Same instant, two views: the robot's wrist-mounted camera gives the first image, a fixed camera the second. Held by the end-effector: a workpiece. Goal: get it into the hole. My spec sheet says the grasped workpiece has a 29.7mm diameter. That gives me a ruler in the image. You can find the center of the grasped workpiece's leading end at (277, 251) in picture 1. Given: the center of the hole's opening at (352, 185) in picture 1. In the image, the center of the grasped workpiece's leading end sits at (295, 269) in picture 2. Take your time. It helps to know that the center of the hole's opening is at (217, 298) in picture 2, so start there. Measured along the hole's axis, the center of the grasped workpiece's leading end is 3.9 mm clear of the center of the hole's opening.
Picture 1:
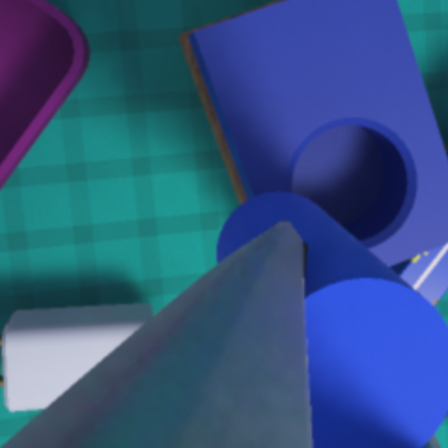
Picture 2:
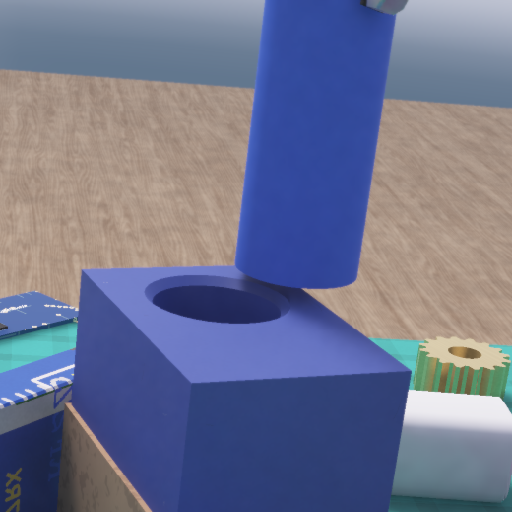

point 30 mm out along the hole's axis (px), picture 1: (383, 204)
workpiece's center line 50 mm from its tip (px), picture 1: (315, 308)
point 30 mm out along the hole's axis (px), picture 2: (231, 171)
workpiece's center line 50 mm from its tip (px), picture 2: (323, 60)
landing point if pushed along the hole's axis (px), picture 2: (293, 284)
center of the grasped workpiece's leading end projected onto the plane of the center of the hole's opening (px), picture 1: (275, 248)
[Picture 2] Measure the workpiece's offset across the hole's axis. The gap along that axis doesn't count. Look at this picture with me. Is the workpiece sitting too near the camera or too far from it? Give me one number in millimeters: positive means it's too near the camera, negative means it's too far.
-18 mm
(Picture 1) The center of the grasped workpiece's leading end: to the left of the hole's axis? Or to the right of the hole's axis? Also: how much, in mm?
left, 20 mm
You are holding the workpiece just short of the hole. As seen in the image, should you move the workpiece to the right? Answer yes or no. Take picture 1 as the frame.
Yes
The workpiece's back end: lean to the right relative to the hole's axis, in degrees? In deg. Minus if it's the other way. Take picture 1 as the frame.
0.0
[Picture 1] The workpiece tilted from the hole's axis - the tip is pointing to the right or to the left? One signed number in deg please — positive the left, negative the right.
0.0
